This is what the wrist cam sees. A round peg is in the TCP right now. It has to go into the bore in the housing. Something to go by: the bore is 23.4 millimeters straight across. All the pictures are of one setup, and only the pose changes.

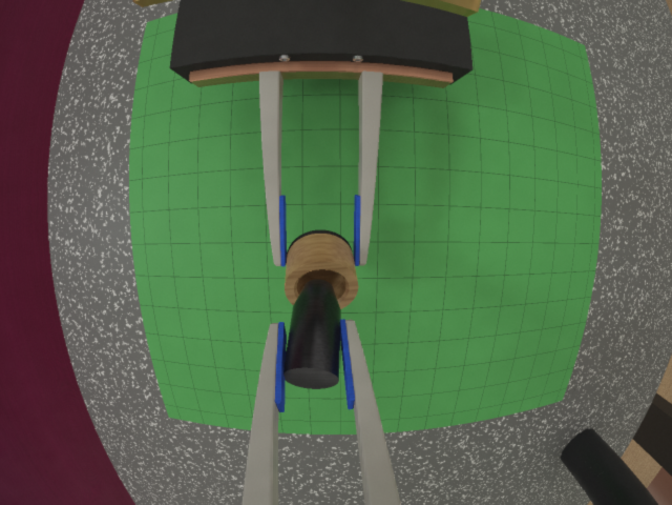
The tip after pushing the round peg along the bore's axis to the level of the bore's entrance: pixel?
(318,282)

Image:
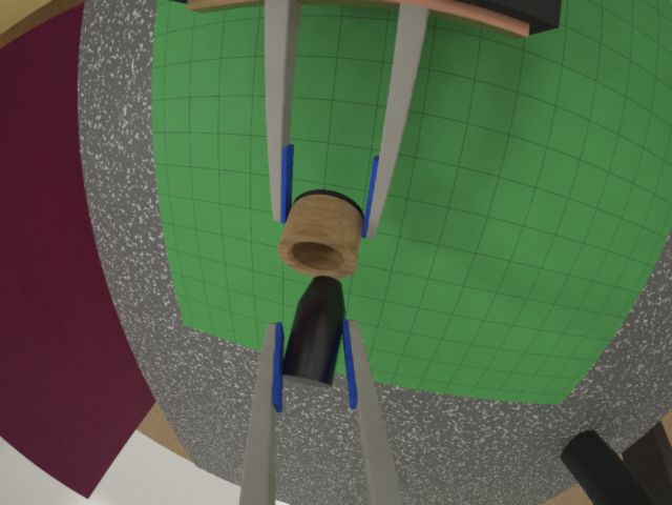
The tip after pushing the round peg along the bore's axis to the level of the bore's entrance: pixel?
(330,269)

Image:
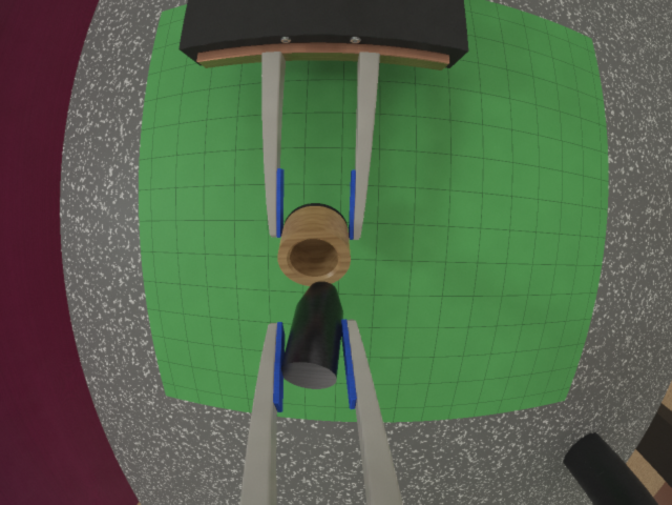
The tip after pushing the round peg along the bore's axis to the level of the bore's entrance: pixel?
(323,270)

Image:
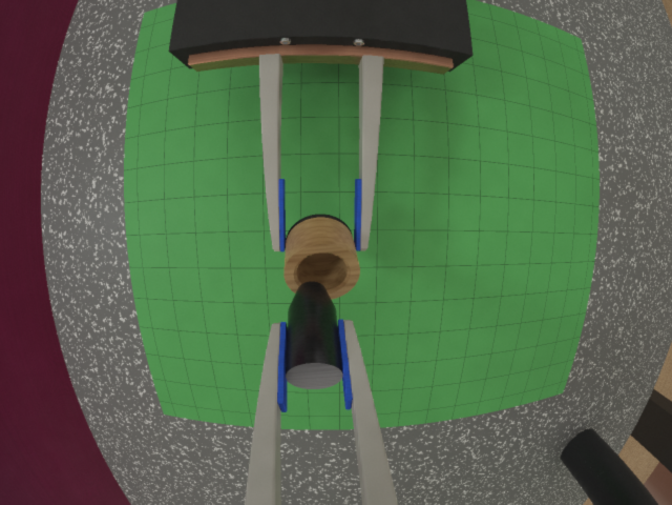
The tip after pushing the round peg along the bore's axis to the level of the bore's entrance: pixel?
(311,283)

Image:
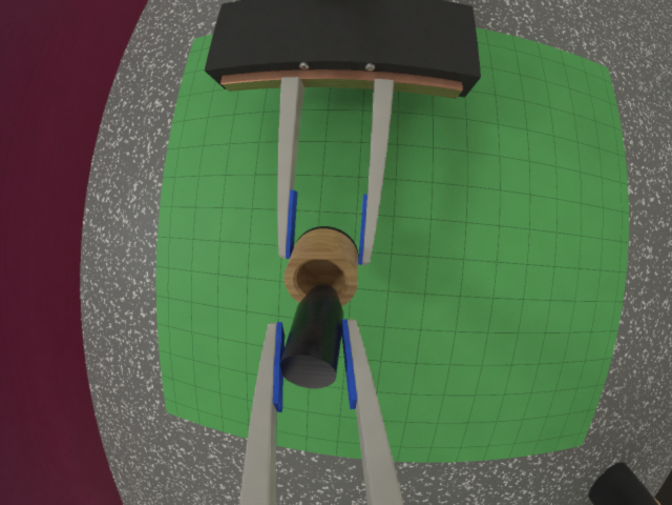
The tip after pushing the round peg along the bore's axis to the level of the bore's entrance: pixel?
(325,287)

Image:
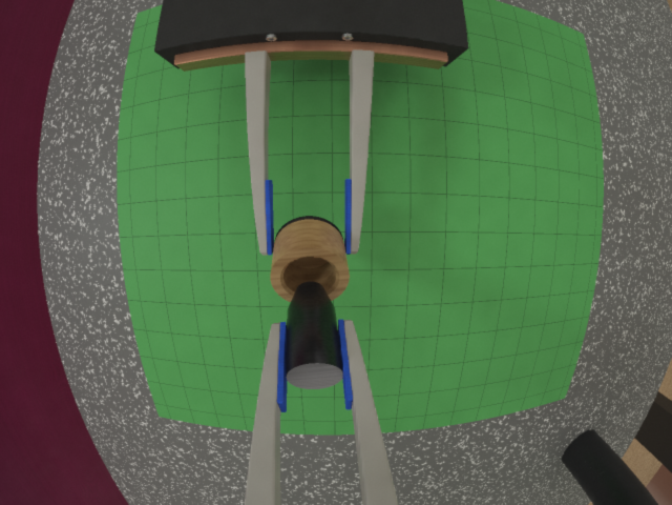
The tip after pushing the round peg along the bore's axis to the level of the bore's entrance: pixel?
(310,291)

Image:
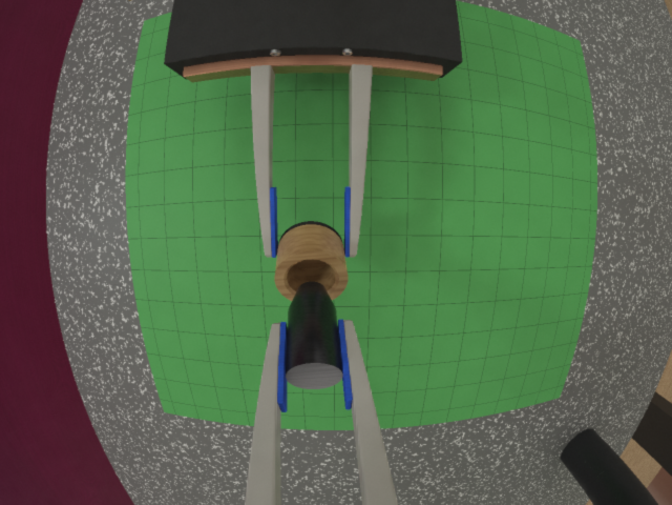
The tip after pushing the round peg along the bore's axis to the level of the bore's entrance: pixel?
(311,280)

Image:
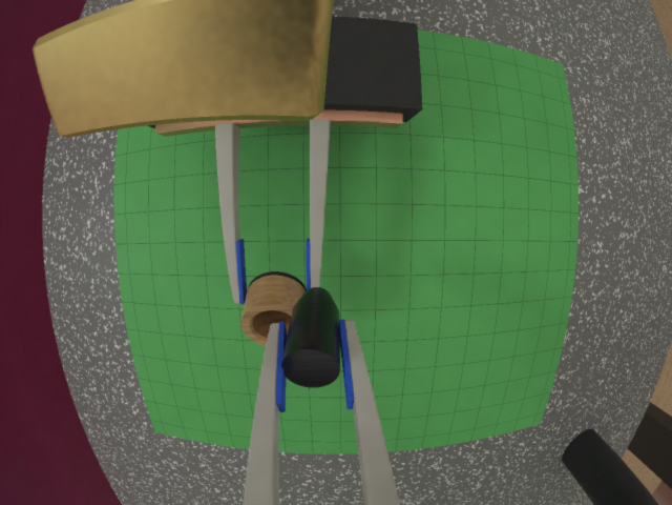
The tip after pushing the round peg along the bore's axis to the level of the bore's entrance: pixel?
(317,297)
